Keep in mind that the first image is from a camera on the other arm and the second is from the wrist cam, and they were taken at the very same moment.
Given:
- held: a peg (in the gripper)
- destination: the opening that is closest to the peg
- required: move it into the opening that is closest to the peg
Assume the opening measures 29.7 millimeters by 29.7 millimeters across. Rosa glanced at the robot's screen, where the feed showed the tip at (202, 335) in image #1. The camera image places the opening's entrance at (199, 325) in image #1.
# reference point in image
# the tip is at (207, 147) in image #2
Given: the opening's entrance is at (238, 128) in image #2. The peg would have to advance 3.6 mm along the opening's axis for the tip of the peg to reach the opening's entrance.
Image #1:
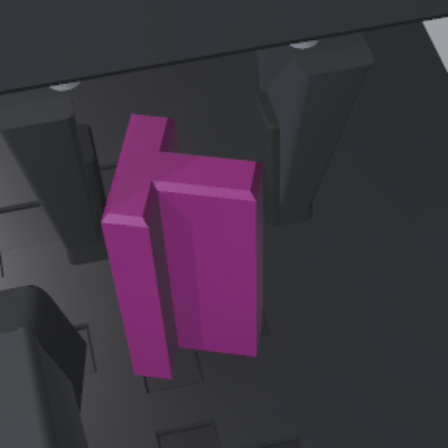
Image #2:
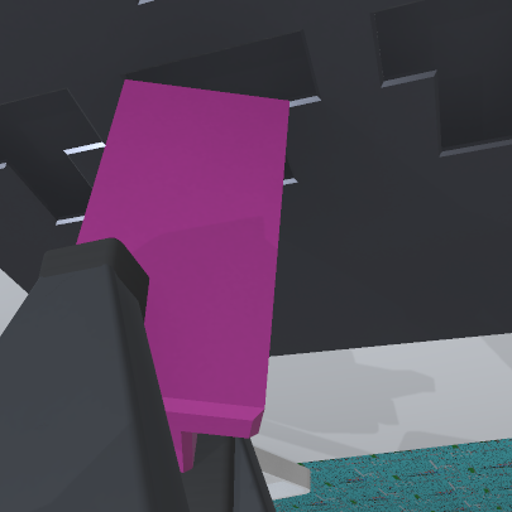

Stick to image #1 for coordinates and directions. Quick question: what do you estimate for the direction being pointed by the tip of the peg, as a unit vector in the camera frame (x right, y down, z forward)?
[0.02, 0.49, 0.87]

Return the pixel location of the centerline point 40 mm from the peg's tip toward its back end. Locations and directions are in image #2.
(173, 343)

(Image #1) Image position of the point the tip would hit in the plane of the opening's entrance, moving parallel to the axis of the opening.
(203, 344)

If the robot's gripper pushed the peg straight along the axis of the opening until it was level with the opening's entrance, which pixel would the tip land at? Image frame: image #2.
(209, 133)

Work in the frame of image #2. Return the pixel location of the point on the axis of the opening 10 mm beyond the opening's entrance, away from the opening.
(234, 169)

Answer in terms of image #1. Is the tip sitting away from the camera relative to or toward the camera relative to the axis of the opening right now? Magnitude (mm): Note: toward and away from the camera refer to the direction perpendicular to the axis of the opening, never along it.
toward, 5.4 mm

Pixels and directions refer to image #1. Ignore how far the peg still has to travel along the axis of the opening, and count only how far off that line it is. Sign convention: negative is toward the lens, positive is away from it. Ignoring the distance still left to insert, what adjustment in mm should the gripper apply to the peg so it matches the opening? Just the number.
5.4

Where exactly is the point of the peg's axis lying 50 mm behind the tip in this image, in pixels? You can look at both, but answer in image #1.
(189, 188)

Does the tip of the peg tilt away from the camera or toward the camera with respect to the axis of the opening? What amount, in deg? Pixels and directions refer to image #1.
away, 2 deg

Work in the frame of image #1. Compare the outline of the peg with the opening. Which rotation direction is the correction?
Counterclockwise

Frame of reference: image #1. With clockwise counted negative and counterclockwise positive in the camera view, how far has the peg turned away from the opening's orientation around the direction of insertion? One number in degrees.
-22°

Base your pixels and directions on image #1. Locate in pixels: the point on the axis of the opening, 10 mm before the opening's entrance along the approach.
(197, 299)

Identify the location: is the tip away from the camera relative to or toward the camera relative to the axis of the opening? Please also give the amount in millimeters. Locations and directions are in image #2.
away, 2.0 mm

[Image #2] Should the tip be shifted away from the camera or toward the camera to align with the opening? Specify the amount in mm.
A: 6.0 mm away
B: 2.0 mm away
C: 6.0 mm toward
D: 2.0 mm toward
D
